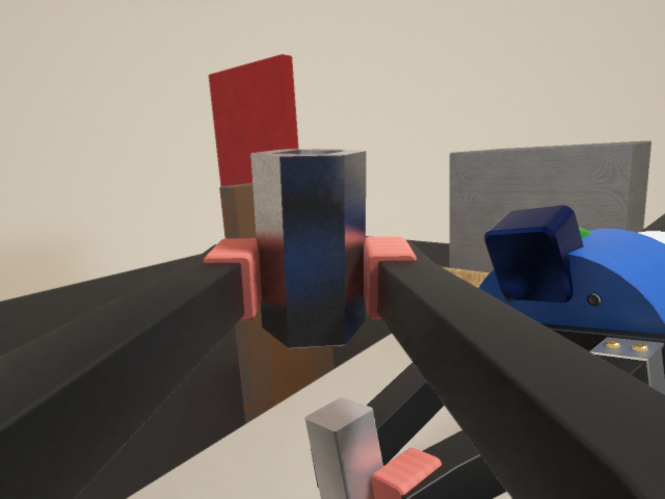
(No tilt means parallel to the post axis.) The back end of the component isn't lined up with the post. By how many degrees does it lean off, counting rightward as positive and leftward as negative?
+9°

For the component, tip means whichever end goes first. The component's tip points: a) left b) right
a

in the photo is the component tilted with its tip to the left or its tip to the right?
left

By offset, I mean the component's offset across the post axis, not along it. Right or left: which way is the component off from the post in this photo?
It's off to the left.

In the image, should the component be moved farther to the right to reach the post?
Yes

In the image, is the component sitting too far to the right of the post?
No

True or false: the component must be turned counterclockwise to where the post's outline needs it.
False

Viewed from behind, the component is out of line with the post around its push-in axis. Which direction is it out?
Counterclockwise

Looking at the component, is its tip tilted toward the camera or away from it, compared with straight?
away

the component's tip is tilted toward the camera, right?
no

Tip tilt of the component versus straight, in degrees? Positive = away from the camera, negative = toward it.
+12°

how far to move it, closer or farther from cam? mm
closer, 4 mm

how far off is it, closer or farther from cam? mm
farther, 4 mm
